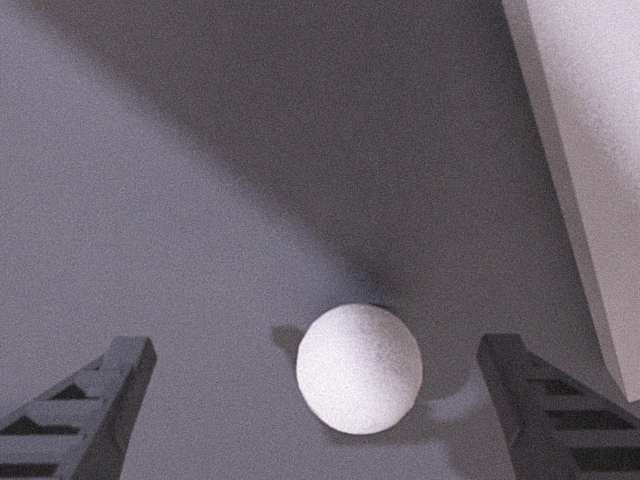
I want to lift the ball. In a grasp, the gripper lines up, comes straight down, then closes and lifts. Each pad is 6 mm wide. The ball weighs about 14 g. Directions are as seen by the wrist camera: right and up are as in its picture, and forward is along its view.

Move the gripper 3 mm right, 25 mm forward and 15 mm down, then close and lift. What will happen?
It's held firmly, and lifts cleanly.

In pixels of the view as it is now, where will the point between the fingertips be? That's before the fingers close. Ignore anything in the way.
[329, 378]
